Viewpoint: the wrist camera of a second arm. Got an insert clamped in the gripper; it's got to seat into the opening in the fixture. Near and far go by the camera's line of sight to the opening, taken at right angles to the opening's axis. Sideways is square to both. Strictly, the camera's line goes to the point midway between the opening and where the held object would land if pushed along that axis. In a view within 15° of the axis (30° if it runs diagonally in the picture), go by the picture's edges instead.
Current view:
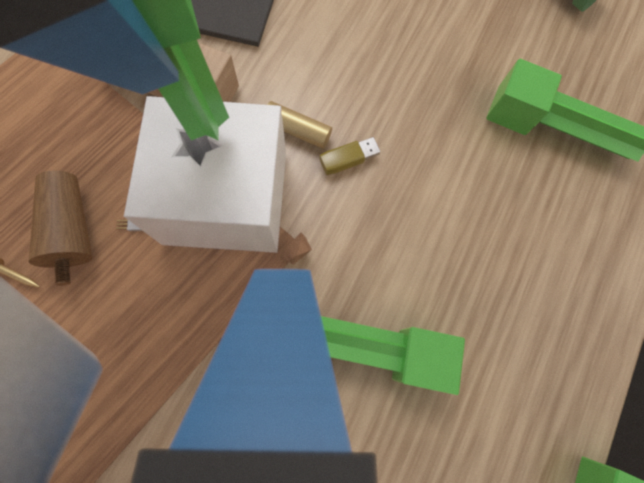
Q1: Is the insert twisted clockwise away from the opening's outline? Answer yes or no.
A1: No

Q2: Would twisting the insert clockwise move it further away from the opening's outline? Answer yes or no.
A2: No
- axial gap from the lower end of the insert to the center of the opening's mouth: 12 mm
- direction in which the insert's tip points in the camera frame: [0.02, 0.26, 0.96]

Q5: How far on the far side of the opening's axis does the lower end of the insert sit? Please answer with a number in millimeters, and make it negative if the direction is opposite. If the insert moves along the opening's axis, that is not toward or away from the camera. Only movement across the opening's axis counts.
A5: 1
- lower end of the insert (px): (206, 123)
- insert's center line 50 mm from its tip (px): (171, 56)
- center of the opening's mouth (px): (195, 144)

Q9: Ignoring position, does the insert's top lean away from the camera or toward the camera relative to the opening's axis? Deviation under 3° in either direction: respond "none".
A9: none

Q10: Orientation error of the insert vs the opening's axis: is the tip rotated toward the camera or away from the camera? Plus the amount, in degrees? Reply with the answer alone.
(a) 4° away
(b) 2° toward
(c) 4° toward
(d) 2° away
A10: b

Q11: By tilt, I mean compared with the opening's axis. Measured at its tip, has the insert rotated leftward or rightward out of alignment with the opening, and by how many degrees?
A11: Rightward, 2°

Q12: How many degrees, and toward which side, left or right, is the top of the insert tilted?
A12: 2 degrees, left
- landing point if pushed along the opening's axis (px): (212, 135)
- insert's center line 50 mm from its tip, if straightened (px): (177, 56)
